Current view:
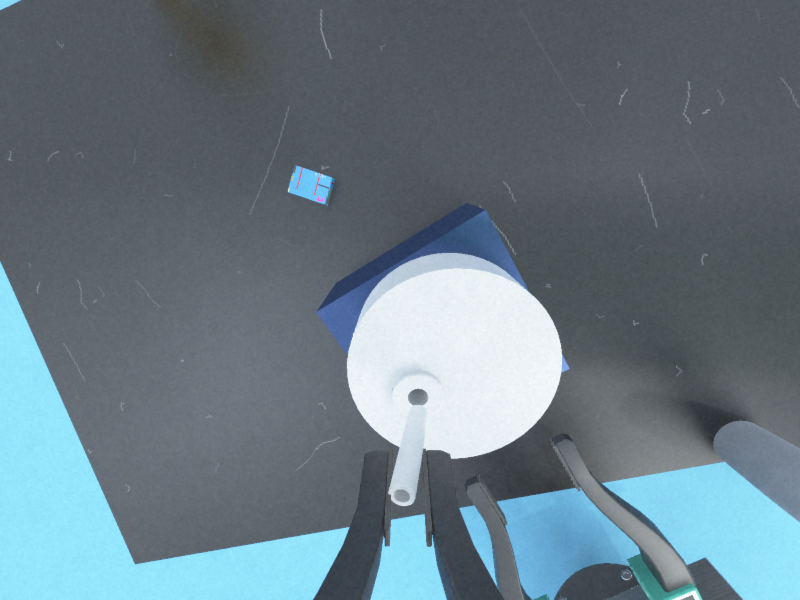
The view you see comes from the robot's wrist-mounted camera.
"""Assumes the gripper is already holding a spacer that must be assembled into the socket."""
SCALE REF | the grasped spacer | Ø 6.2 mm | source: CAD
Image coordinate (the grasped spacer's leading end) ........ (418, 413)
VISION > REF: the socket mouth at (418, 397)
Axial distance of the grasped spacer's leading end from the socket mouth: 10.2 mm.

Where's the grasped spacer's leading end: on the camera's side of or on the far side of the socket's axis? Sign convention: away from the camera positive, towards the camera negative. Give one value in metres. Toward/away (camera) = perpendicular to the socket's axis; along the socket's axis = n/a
-0.0013

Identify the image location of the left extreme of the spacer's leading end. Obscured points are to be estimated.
(408, 412)

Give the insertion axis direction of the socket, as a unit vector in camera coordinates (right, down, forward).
[0.01, -0.32, 0.95]

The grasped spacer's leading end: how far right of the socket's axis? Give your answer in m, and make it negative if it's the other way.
-0.0001

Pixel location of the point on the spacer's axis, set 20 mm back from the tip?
(408, 462)

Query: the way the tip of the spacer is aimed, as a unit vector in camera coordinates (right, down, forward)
[0.17, -0.32, 0.93]

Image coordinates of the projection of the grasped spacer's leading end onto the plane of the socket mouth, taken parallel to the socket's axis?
(417, 394)

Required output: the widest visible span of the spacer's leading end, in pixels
20

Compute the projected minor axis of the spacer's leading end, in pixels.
17
